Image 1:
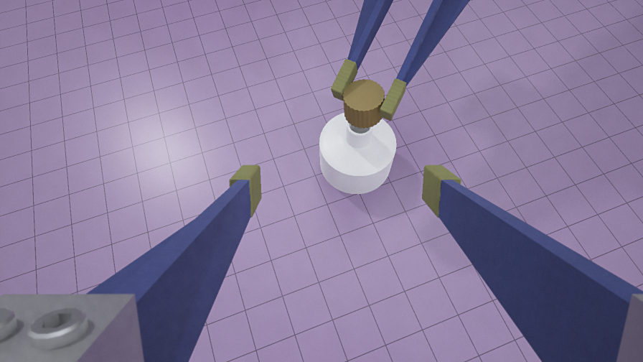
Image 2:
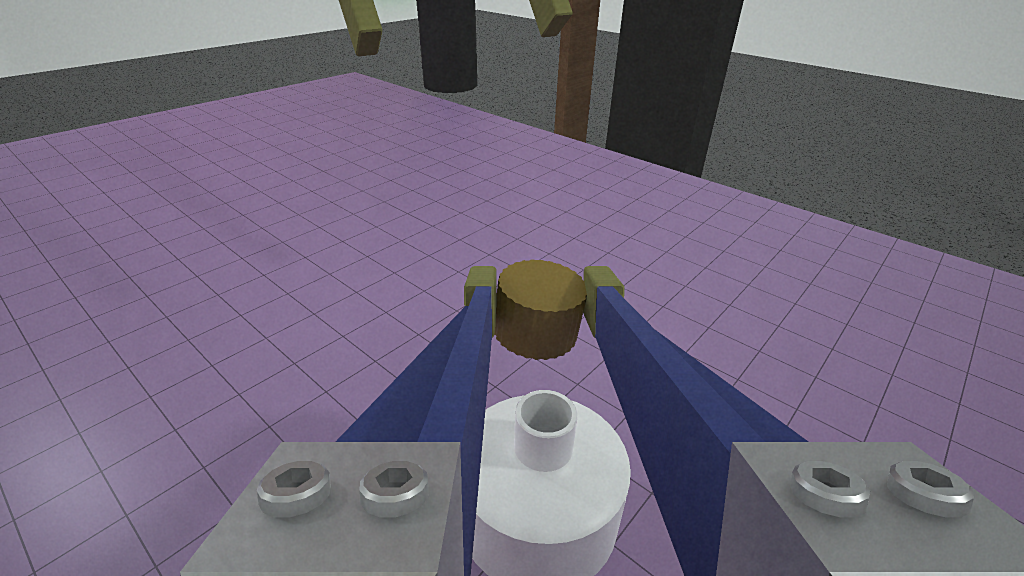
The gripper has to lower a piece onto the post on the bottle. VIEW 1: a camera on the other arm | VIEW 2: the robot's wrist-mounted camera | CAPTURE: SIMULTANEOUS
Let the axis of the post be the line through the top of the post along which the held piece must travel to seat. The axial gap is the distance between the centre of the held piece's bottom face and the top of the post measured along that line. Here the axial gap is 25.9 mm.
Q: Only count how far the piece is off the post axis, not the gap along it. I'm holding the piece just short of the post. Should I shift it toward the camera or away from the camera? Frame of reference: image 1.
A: I should shift it away from the camera.
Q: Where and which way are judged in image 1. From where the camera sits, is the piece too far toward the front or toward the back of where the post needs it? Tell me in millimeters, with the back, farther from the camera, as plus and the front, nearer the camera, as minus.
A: -9 mm
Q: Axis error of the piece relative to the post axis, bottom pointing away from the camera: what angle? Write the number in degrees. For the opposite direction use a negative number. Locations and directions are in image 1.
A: -1
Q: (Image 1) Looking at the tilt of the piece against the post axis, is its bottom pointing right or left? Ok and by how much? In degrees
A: 5° right
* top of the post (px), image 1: (360, 124)
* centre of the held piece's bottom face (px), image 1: (363, 112)
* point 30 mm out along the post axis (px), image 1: (363, 96)
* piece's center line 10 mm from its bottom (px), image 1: (363, 102)
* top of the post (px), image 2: (546, 412)
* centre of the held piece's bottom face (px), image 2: (535, 330)
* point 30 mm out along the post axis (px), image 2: (552, 338)
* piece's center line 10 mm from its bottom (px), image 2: (539, 303)
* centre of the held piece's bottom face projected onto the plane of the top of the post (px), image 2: (531, 392)
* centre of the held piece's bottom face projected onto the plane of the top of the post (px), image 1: (360, 135)
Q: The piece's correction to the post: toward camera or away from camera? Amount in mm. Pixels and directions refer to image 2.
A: Toward camera, 8 mm.
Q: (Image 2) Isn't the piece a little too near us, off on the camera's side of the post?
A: No
